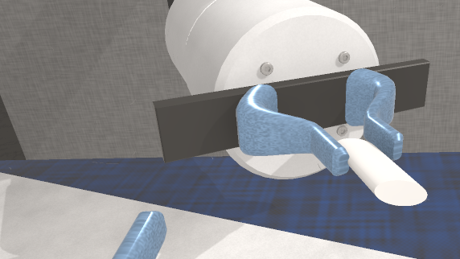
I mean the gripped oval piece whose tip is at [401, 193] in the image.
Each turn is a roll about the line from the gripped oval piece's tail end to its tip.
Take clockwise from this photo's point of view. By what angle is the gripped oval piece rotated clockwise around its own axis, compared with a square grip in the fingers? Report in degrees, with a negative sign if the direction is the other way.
20
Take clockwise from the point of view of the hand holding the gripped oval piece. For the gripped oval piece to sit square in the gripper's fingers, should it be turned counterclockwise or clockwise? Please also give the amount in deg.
20 degrees clockwise
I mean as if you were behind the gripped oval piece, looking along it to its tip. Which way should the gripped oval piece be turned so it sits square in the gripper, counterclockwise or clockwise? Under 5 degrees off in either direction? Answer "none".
clockwise
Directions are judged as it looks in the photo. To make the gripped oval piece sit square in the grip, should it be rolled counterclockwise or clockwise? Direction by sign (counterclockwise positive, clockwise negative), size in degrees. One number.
20
